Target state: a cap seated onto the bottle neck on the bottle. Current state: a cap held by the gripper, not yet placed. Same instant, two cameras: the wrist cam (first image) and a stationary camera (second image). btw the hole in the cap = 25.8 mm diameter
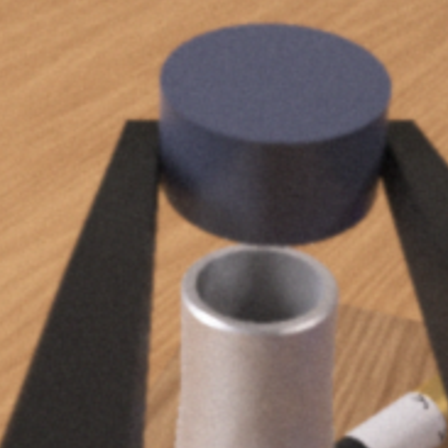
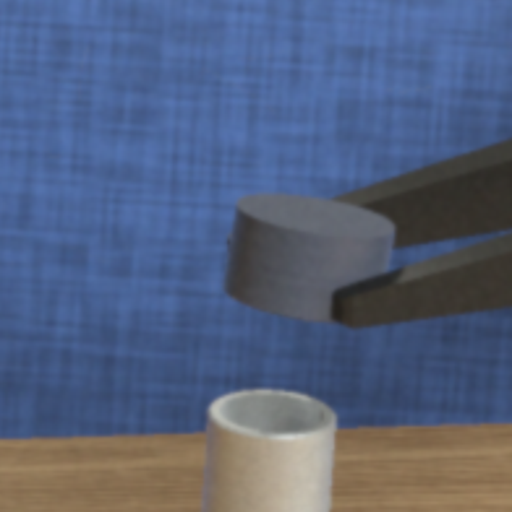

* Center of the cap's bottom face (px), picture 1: [268, 179]
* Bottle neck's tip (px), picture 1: [259, 284]
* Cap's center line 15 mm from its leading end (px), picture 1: [274, 86]
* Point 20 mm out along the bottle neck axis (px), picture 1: [263, 169]
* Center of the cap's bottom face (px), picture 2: [301, 299]
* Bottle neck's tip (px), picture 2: [272, 412]
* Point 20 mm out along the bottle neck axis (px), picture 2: [279, 311]
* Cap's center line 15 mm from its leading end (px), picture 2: [314, 222]
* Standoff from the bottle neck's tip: 21 mm
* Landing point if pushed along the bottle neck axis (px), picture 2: [294, 407]
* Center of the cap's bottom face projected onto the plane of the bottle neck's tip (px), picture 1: [264, 305]
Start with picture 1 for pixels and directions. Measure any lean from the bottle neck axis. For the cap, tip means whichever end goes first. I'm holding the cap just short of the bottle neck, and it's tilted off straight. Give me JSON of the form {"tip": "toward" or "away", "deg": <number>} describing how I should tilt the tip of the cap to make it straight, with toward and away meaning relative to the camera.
{"tip": "toward", "deg": 7}
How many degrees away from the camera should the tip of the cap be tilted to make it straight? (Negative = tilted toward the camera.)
-7°
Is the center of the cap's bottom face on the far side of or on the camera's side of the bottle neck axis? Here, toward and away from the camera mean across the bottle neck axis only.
Camera's side
